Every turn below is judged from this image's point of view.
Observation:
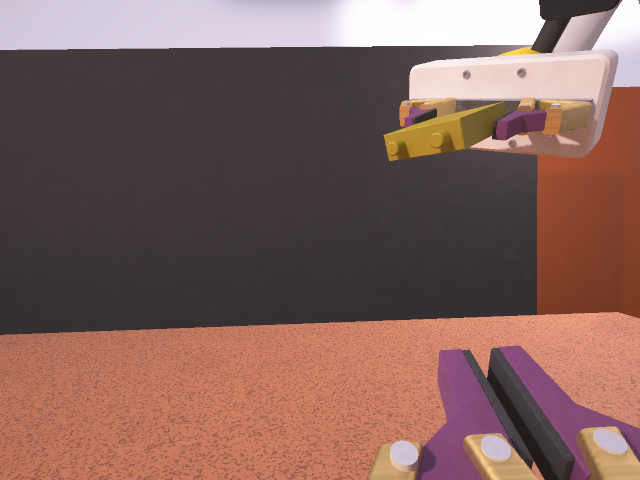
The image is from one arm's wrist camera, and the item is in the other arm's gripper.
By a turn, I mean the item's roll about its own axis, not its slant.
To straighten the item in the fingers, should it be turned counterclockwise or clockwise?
Clockwise
